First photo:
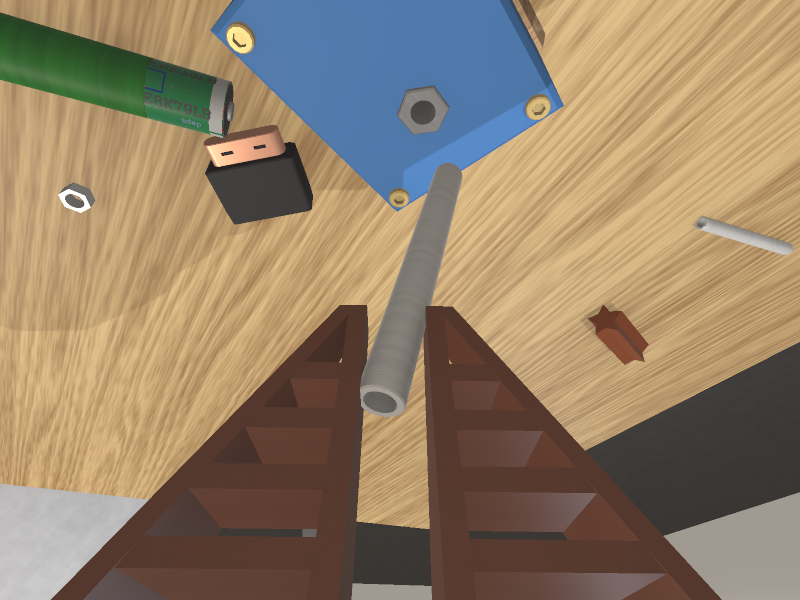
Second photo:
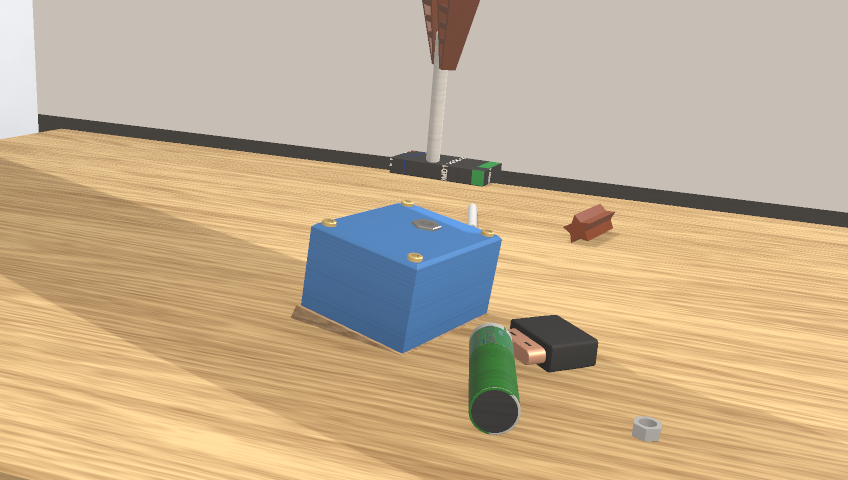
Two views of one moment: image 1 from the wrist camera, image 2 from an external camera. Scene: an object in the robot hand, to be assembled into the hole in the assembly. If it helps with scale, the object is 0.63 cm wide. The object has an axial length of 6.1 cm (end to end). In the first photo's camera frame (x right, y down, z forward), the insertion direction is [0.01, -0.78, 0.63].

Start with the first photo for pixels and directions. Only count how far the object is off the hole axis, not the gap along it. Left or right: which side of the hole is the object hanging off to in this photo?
right
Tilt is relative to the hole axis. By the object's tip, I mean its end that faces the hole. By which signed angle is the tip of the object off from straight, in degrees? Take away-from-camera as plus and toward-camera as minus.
+10°
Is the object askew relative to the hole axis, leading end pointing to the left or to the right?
Right
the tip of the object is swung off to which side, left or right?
right
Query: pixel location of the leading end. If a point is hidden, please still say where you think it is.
(448, 176)
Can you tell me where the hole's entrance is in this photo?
(423, 112)
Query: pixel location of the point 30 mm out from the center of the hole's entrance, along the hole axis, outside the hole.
(426, 180)
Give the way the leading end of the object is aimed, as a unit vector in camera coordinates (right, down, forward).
[0.22, -0.66, 0.72]
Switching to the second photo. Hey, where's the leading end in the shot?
(432, 159)
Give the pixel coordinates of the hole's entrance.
(426, 223)
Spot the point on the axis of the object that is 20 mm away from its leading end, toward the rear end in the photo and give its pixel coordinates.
(436, 120)
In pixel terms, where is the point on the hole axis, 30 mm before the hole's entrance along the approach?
(437, 162)
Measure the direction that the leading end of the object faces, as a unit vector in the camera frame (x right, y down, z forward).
[-0.07, 0.83, 0.55]
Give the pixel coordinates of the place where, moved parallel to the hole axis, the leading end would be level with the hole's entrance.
(422, 219)
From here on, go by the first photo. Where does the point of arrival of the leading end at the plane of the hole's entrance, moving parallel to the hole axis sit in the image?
(441, 109)
